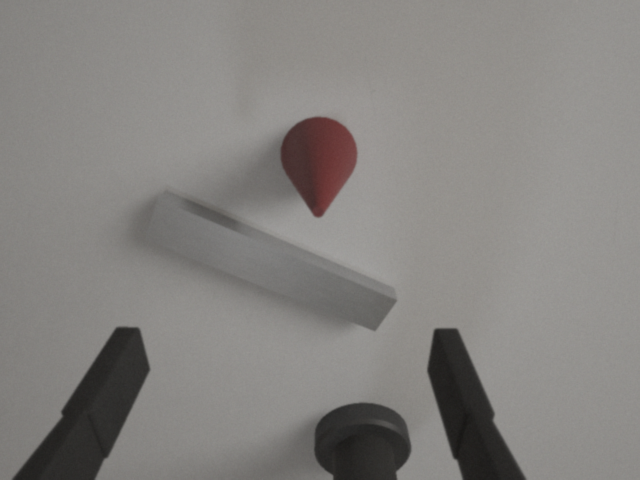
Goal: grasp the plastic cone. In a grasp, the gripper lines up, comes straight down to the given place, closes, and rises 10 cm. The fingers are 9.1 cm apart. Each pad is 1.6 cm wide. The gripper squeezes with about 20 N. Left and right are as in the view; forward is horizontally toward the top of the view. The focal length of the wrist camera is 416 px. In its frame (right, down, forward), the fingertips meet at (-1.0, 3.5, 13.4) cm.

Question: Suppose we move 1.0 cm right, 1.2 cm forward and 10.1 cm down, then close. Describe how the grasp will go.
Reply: It's held firmly, and lifts cleanly.

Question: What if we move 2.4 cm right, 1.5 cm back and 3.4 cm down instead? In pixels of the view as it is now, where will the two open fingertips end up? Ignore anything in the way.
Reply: (242, 318) and (464, 319)

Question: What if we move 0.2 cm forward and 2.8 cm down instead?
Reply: (172, 292) and (413, 293)

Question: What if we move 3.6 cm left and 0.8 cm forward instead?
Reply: (26, 330) and (317, 331)
